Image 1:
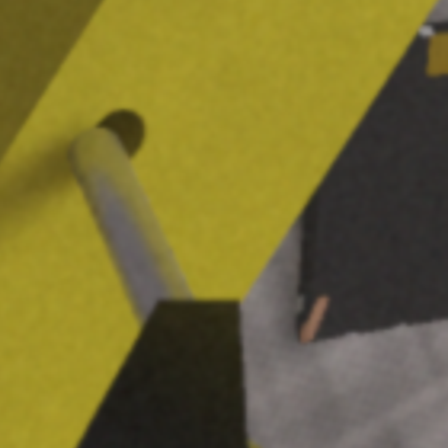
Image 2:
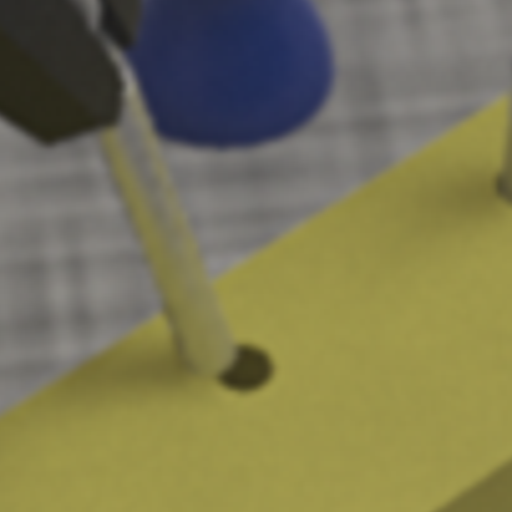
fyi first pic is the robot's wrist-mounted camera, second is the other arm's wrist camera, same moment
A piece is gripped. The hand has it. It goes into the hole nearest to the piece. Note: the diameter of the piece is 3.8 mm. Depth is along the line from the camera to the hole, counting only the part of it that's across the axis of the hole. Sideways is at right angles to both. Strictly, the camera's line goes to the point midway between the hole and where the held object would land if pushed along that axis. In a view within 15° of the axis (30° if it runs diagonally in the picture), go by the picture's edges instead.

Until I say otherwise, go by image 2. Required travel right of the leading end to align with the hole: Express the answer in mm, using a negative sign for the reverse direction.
2.2
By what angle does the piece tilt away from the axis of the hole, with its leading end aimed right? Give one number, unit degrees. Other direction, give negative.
15
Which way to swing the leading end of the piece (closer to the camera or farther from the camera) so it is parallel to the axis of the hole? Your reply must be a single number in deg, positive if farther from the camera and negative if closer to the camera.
1
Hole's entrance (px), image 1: (118, 138)
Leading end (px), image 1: (93, 150)
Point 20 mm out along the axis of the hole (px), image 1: (271, 267)
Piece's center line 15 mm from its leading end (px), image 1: (144, 263)
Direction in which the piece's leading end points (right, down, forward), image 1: [-0.16, -0.40, 0.90]
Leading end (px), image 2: (211, 358)
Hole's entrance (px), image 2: (243, 367)
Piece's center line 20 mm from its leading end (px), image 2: (134, 164)
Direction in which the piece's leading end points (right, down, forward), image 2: [0.23, 0.58, 0.78]
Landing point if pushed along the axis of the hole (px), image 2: (211, 363)
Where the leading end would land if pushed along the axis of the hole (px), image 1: (90, 146)
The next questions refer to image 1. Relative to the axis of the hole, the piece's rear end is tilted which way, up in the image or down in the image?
Down
